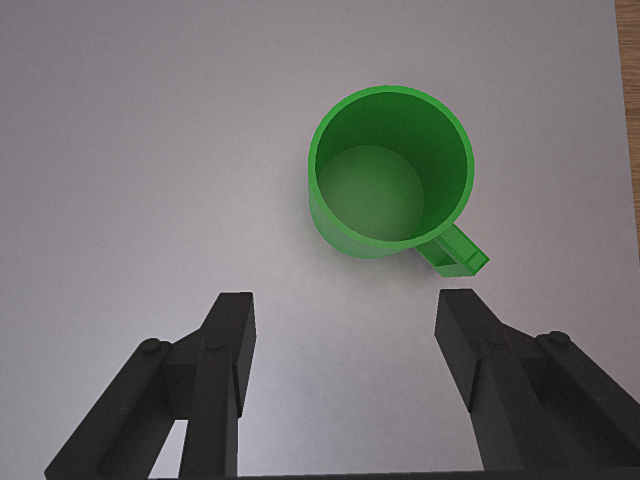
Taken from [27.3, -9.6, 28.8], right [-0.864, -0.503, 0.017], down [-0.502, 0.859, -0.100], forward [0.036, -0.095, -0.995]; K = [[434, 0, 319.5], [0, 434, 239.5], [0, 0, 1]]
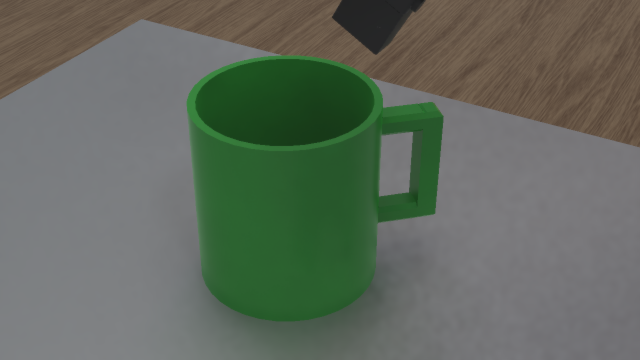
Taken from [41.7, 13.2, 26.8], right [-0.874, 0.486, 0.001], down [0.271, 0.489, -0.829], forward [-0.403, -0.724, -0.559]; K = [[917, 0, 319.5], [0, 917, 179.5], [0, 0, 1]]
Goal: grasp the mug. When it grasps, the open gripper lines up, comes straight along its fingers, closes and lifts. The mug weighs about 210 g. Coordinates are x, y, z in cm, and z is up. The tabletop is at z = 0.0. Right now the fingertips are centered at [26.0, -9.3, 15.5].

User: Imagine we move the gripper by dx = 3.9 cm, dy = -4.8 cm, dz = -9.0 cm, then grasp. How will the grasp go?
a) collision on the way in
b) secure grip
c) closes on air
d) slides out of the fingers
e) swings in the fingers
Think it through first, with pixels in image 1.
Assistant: Open fingertips: [261, 184] and [366, 183]
Their height above the table: 6.6 cm
Way in: clear.
The fingers overlap it by 2.7 cm from their tips.
Width at the pads: 1.1 cm
Once gripped, the pads press on it about 15° from head-on.
Weight: about 210 g
Center of mass: [383, 195]
The pads can hold that.
Answer: b

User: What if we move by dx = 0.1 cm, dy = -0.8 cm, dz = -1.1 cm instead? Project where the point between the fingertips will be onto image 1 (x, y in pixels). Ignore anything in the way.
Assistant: [352, 291]

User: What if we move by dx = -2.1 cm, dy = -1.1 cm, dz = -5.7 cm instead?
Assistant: [390, 307]

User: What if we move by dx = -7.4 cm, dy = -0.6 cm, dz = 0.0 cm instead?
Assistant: [571, 422]

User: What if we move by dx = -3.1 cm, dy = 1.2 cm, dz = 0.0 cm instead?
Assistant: [416, 404]

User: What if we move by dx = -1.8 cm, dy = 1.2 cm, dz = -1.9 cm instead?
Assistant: [371, 367]

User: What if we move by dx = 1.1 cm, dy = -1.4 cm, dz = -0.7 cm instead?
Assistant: [337, 259]

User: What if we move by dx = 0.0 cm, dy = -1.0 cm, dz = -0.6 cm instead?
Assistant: [360, 286]

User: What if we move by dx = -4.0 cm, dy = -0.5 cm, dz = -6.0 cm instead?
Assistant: [420, 340]
